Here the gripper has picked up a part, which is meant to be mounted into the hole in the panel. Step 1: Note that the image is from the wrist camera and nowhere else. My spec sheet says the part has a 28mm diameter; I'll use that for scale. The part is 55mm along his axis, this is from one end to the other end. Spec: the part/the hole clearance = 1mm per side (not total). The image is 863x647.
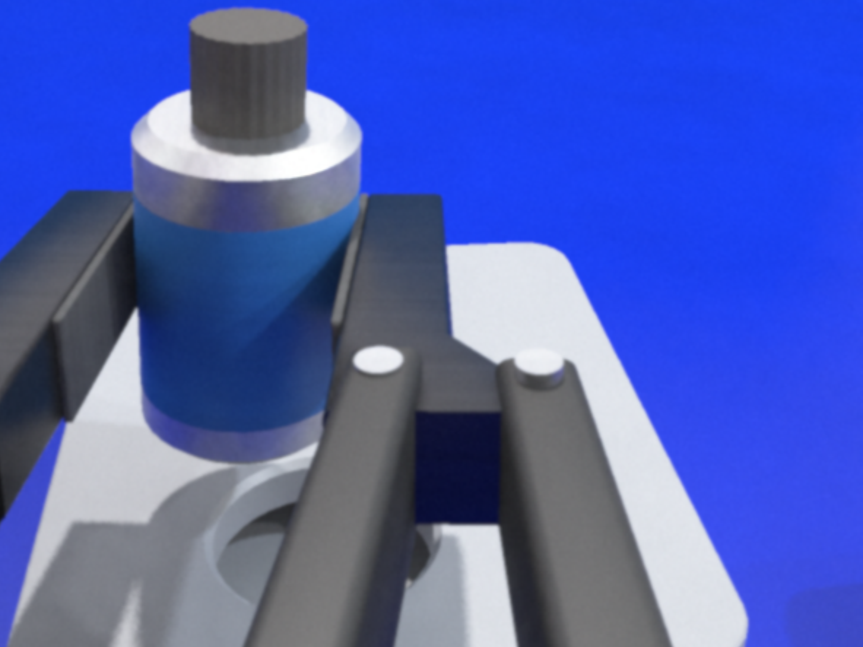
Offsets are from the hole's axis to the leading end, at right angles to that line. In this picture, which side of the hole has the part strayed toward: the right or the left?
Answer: It has strayed toward the left.
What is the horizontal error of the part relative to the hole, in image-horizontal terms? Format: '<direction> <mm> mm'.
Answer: left 10.1 mm
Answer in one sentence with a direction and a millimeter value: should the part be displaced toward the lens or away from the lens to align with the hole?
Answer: It should be displaced 7.1 mm toward the lens.
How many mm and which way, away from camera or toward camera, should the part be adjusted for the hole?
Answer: 7.1 mm toward the camera.
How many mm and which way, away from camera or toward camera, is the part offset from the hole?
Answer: 7.1 mm away from the camera.
